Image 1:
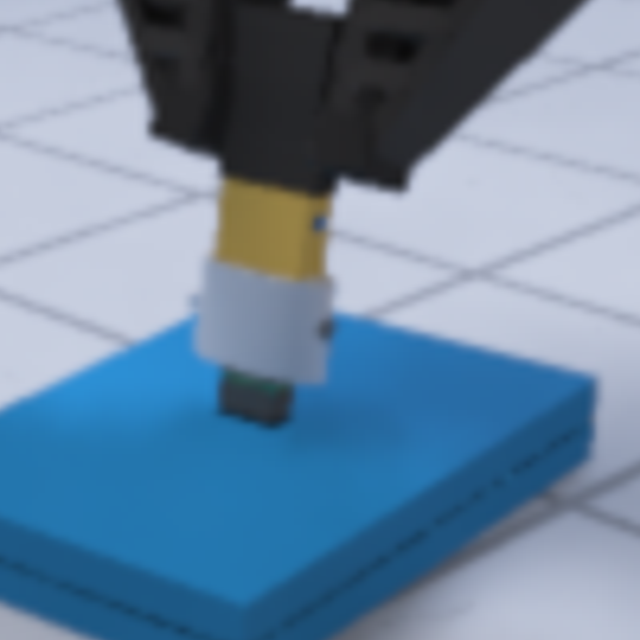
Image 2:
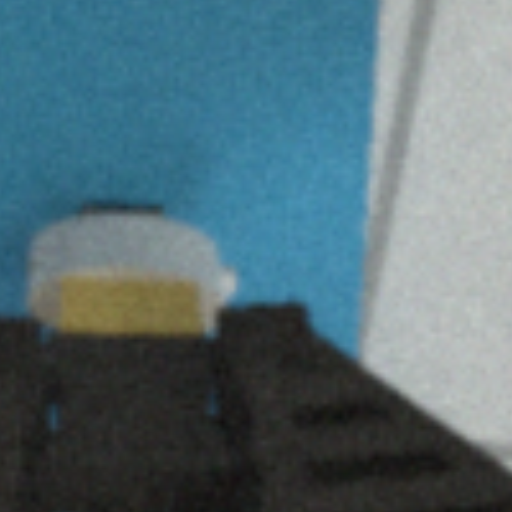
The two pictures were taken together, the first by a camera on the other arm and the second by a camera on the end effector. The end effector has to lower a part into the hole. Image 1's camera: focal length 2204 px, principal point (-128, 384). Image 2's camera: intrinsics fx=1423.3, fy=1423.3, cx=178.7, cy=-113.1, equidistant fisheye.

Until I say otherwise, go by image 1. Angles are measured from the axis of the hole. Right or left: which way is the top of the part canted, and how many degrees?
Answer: Right, 4.2 degrees

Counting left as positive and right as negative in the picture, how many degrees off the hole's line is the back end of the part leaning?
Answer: -4.2°

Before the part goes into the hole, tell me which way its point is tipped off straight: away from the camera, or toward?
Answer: Toward

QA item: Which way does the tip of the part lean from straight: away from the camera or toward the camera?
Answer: The tip leans 5.9° toward the camera.

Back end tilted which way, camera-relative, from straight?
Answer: Away from the camera.
